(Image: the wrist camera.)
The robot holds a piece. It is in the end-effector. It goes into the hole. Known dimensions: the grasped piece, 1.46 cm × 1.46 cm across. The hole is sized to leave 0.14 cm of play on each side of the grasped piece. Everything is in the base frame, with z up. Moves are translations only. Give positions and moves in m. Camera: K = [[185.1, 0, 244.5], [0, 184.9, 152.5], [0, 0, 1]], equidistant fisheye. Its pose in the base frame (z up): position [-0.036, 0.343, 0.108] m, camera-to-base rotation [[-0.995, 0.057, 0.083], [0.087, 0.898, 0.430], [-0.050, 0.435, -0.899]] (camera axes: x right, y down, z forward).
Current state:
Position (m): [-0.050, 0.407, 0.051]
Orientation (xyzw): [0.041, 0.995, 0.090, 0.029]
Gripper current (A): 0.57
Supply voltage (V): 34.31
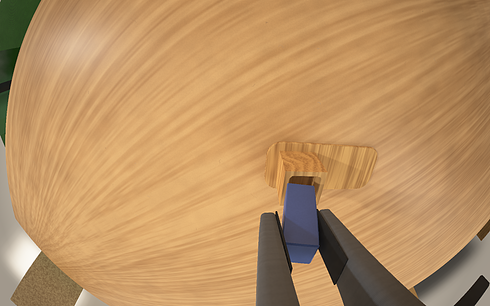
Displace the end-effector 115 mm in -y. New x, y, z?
[-0.050, 0.292, 0.051]
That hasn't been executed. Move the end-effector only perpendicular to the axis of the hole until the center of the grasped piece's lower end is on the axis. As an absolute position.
[-0.053, 0.407, 0.051]
